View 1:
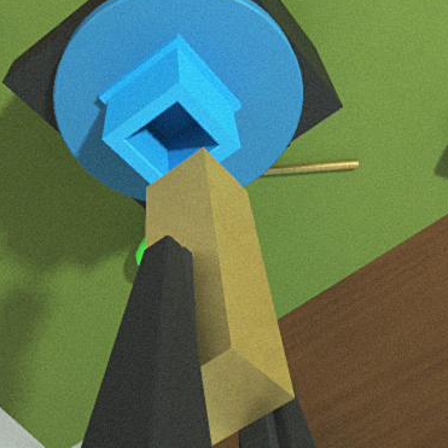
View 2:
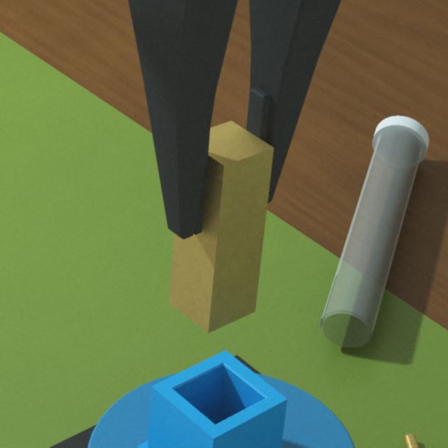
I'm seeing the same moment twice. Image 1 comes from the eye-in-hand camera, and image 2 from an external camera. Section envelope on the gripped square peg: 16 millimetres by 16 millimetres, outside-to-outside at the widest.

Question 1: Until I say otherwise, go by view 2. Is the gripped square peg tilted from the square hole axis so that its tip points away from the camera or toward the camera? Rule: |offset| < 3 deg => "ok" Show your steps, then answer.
If it were straight, the gripped square peg would be seen about 53° from end-on
It's seen about 54° from end-on
Its back end leans 54 - 53 = 1° away from the camera, so its tip points toward the camera
Answer: ok
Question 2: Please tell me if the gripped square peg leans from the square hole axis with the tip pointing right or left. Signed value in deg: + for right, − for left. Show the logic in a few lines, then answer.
Tip at [212, 307]
30 mm back along its center line: [221, 210]
If it were straight, that would be at [220, 211]
The difference has a component of 0.5 px right
At about 3.99 px/mm, that's 0.5 / 3.99 = 0.1 mm
Its back end leans asin(0.1 / 30) = 0° that way
Answer: 0
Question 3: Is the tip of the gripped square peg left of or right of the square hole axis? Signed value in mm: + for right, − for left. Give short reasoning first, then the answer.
Tip at [212, 307], square hole at [219, 392]
Gap along the axis ≈ 24.6 mm
Pushed straight in, it lands at [205, 379]
Its miss has a component of 15.3 px left
Scale that way ≈ 3.73 px/mm
Offset = 15.3 / 3.73 = 4.1 mm
Answer: -4.1
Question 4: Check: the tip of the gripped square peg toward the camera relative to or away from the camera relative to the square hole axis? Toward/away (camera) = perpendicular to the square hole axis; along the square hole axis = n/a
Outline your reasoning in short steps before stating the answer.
View 2: tip at [212, 307], square hole at [219, 392]
View 1: tip at [197, 189], square hole at [172, 143]
Let g be the gap along the axis, d the offset away from view 2's camera, and s the offset to the right in view 2
s ≈ -4.1 mm
In view 2 it looks 21.8 mm out along the axis: 0.76 g + 0.65 d = 21.8
In view 1 it looks 5.2 mm across the axis (right is positive): 1.0 d - 0.09 s = 5.2
Solving: g = 24.6 mm, d = 4.8 mm
Answer: Away
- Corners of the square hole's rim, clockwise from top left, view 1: [125, 140], [177, 102], [218, 146], [168, 181]
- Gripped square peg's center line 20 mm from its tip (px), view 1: [204, 253]
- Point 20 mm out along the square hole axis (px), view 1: [174, 190]
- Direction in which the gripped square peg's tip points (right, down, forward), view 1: [-0.12, -0.47, 0.88]
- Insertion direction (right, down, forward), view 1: [-0.10, -0.46, 0.88]
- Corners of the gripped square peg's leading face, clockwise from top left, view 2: [168, 302], [215, 282], [255, 311], [208, 333]
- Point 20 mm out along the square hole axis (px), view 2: [225, 333]
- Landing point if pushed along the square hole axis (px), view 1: [192, 130]
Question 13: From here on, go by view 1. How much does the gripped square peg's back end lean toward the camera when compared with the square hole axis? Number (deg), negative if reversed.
0
